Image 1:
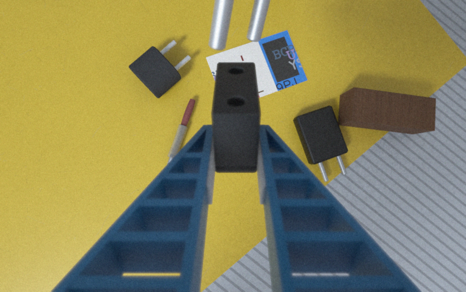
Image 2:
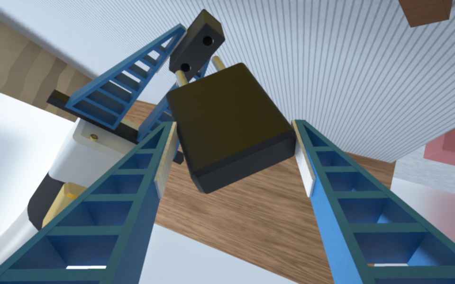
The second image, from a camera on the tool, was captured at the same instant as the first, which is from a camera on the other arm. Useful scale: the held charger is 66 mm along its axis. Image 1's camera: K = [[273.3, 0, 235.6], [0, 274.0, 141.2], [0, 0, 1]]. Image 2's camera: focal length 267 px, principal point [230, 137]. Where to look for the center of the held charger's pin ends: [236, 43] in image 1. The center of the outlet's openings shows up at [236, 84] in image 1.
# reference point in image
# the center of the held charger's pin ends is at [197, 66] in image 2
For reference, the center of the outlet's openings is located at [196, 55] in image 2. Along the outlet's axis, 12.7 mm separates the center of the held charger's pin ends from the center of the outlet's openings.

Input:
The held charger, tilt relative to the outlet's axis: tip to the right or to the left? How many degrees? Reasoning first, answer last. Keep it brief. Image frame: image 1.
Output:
Tip at [236, 43]
10 mm back along its center line: [244, 5]
If it were straight, that would be at [236, 4]
The difference has a component of 7.9 px to the right
At about 3.87 px/mm, that's 7.9 / 3.87 = 2.0 mm
Its rear end leans asin(2.0 / 10) = 12° that way, so its tip points to the left
So: 12° left
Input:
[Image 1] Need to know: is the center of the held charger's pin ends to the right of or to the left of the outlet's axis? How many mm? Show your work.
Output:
Tip at [236, 43], outlet at [236, 84]
Gap along the axis ≈ 12.7 mm
Pushed straight in, it lands at [236, 84]
Its miss has a component of 0.3 px to the right
Scale that way ≈ 3.22 px/mm
Offset = 0.3 / 3.22 = 0.1 mm
So: 0.1 mm right
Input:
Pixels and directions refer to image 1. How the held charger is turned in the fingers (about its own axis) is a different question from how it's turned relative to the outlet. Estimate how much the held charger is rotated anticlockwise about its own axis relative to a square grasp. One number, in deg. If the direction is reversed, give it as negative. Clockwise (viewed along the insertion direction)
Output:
12
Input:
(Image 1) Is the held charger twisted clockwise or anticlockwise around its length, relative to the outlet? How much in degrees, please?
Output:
34° clockwise
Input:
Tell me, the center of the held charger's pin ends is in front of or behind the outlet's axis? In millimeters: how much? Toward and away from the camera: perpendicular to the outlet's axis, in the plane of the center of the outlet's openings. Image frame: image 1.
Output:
0.0 mm
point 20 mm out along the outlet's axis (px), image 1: [236, 16]
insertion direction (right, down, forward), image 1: [0.00, 0.76, 0.65]
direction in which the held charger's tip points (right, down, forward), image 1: [-0.20, 0.80, 0.56]
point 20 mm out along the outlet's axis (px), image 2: [197, 73]
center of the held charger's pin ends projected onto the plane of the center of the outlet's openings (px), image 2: [196, 55]
